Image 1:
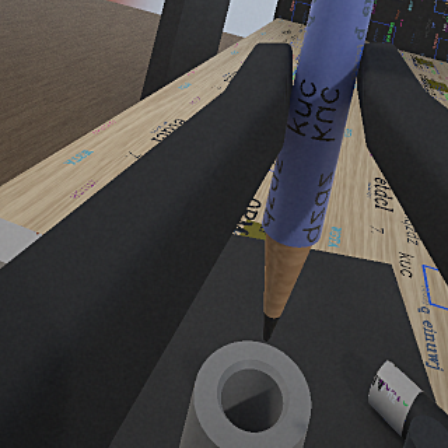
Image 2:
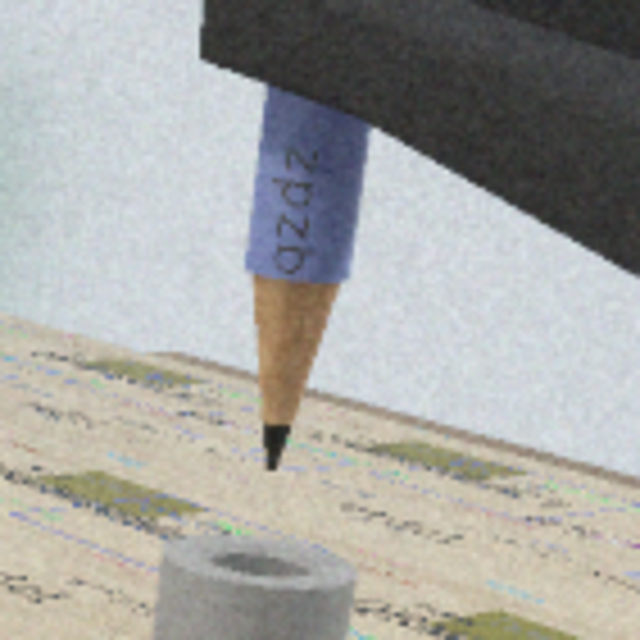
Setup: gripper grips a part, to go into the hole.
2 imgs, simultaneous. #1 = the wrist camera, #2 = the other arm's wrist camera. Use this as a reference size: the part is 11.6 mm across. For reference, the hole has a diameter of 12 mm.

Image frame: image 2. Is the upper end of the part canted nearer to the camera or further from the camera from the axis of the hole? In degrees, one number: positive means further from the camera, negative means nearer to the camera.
-1
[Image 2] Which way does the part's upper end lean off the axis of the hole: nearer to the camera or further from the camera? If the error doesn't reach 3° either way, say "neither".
neither
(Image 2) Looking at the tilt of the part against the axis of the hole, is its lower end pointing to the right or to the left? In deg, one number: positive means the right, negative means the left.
+1
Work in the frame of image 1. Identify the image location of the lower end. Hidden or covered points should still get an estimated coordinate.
(266, 338)
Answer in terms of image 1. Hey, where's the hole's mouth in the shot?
(253, 393)
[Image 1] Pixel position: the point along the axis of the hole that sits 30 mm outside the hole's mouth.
(291, 238)
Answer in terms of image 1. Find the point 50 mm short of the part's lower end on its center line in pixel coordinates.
(324, 81)
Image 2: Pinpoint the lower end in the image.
(271, 469)
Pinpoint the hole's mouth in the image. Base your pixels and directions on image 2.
(259, 559)
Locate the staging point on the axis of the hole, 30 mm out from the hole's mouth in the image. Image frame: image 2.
(297, 294)
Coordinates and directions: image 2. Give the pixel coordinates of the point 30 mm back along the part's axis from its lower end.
(307, 195)
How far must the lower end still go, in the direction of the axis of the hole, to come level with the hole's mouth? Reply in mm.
10.5 mm
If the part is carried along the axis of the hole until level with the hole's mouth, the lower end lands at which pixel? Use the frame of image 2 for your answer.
(258, 559)
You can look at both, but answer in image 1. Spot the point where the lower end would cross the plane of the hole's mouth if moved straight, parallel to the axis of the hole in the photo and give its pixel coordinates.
(253, 392)
